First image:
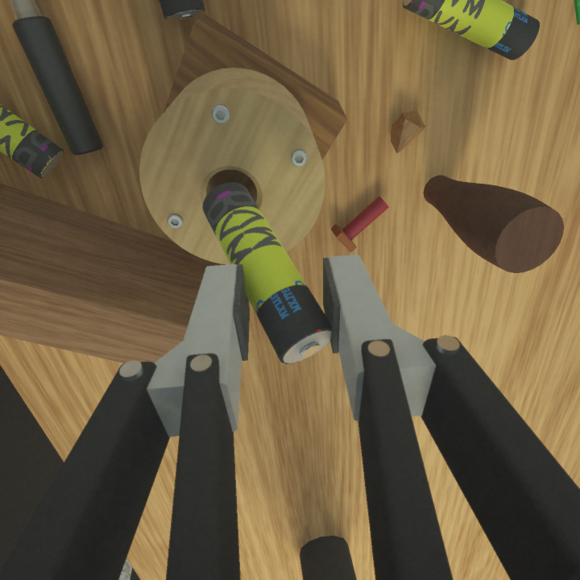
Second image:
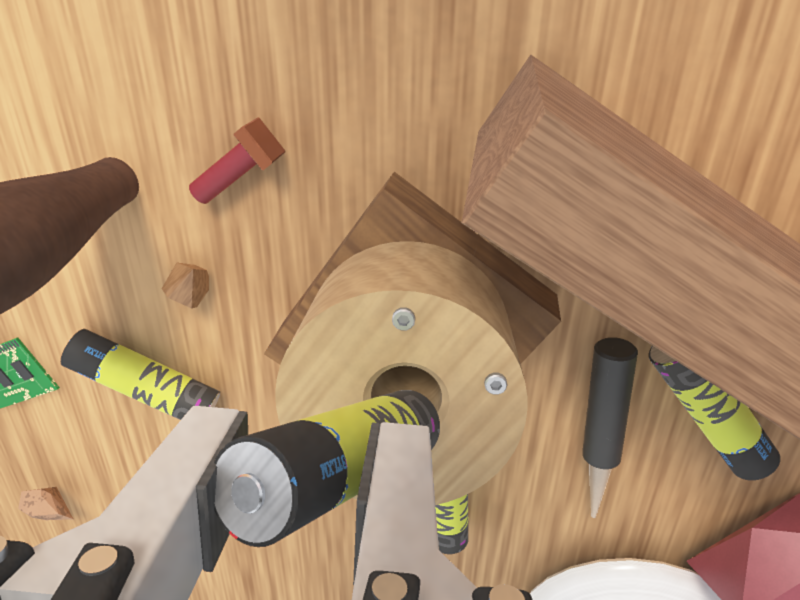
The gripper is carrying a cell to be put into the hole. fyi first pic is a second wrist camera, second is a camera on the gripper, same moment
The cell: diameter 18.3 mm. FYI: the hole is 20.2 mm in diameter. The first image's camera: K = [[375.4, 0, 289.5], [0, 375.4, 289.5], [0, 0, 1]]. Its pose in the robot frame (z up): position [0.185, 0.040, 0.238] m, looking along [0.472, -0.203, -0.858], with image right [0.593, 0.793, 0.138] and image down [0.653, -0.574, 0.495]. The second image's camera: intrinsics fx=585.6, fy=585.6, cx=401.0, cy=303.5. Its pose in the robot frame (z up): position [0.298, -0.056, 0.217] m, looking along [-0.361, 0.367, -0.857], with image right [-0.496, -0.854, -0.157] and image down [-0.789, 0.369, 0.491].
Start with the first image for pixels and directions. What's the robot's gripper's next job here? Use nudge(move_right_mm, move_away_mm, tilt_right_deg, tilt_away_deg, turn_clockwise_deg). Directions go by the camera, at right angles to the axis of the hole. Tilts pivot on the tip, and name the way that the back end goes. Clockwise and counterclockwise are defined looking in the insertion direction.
nudge(1.7, 1.3, -28, -13, 0)
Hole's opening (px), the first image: (231, 196)
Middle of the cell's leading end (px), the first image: (225, 201)
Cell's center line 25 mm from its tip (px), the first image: (253, 249)
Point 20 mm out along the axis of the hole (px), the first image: (227, 220)
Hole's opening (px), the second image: (406, 401)
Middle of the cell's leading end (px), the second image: (408, 423)
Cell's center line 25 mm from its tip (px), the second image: (364, 442)
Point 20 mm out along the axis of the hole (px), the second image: (401, 443)
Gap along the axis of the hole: 8.4 mm
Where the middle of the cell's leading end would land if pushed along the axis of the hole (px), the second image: (410, 406)
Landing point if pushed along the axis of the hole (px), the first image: (227, 192)
